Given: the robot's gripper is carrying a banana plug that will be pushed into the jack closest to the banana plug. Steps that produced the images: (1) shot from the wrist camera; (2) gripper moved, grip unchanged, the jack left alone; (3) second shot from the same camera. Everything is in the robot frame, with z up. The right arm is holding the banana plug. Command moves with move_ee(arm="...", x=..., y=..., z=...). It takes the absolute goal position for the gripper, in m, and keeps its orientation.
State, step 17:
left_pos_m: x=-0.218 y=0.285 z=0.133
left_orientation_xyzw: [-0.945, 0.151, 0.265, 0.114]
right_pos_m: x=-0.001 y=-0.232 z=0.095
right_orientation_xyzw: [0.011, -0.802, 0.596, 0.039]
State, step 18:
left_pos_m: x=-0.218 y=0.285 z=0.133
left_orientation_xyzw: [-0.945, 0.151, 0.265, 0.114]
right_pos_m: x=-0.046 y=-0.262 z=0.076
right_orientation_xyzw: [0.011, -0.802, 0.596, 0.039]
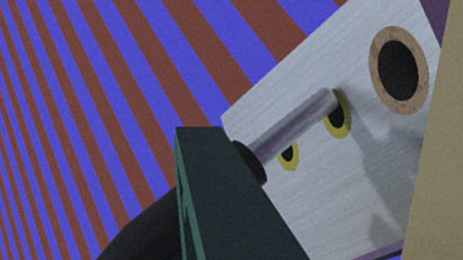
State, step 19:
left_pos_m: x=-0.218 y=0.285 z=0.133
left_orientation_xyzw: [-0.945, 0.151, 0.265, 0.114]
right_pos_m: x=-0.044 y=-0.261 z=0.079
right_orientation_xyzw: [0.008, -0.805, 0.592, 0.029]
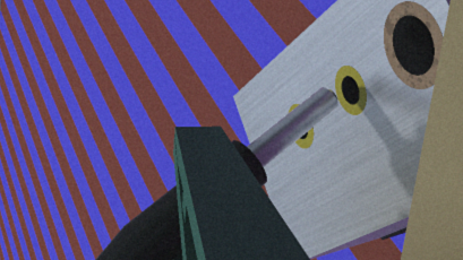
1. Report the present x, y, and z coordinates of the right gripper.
x=-0.044 y=-0.261 z=0.079
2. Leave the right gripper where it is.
move_ee(arm="right", x=-0.044, y=-0.261, z=0.079)
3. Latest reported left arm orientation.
[-0.945, 0.151, 0.265, 0.114]
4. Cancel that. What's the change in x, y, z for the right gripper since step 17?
x=-0.043 y=-0.029 z=-0.016
